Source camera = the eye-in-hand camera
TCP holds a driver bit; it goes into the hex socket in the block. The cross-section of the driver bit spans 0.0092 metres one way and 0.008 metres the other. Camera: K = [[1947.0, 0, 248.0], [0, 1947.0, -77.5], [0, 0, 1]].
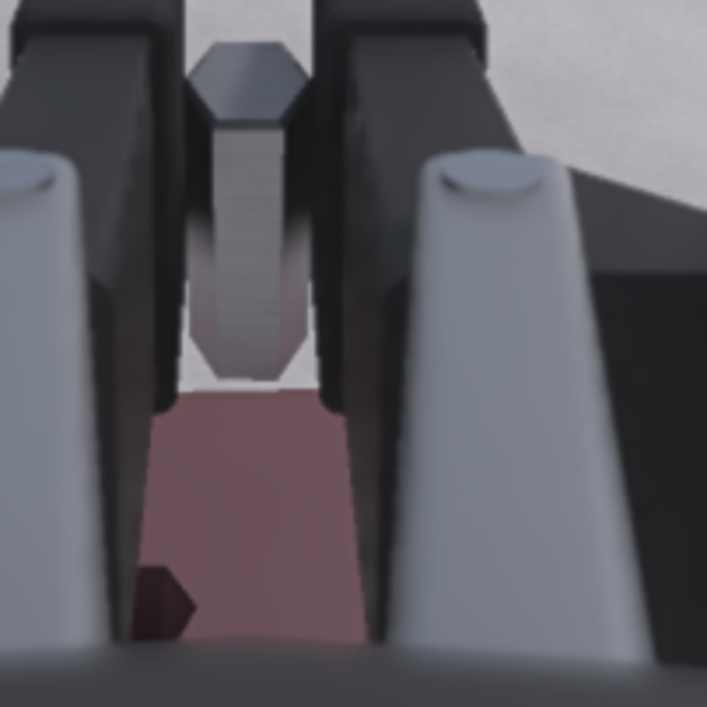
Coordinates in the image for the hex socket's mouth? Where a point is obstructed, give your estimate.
x=139, y=608
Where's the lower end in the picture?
x=248, y=340
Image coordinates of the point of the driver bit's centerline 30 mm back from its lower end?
x=248, y=84
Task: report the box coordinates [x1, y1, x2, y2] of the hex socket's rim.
[83, 564, 194, 655]
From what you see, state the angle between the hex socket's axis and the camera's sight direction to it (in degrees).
35 degrees
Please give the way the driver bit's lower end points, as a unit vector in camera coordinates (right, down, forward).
[0.00, 0.72, 0.70]
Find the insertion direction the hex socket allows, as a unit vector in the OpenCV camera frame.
[-0.08, 0.81, 0.58]
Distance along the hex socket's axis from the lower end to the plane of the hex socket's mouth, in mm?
30.8 mm
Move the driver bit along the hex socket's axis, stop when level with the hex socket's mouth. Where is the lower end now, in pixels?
x=221, y=585
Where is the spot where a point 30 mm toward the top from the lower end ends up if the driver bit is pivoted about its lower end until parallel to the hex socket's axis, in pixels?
x=281, y=38
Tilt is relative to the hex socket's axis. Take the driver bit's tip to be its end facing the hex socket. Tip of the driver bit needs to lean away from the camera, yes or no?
No
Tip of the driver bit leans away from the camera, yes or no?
Yes
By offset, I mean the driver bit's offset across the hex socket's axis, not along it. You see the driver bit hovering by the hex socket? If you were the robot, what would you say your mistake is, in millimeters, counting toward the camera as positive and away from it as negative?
-3.1 mm
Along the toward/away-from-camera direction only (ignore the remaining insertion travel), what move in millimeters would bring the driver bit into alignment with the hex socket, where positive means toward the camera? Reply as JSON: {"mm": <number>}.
{"mm": 3.1}
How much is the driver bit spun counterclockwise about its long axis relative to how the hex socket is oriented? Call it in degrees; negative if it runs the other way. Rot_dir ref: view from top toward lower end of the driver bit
-5
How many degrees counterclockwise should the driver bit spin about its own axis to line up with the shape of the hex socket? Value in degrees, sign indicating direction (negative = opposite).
5
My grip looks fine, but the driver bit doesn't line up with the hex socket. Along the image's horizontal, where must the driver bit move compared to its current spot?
To the left of it.
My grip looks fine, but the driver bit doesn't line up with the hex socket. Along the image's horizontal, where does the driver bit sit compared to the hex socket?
To the right of it.
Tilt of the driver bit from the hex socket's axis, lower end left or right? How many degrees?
Right, 4 degrees
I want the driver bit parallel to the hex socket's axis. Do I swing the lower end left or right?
Left
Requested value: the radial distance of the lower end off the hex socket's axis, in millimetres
7.5 mm
